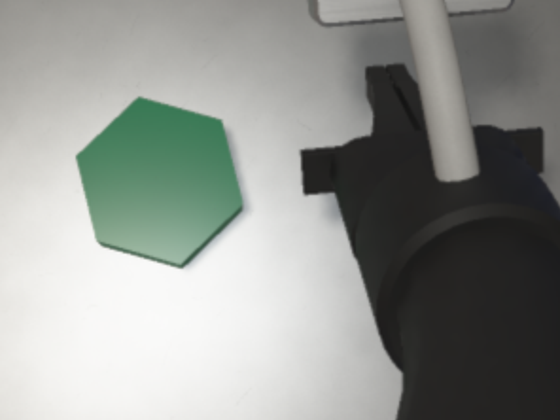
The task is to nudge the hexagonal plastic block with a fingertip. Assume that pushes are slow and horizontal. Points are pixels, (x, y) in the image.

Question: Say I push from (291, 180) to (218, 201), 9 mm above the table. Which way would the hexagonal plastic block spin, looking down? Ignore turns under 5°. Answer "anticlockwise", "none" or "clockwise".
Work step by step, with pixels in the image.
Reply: In the image, it goes mostly left.
The center of mass is at (160, 184).
The push's line passes below the center of mass.
Pushing left, below the center of mass, turns it clockwise.
Answer: clockwise
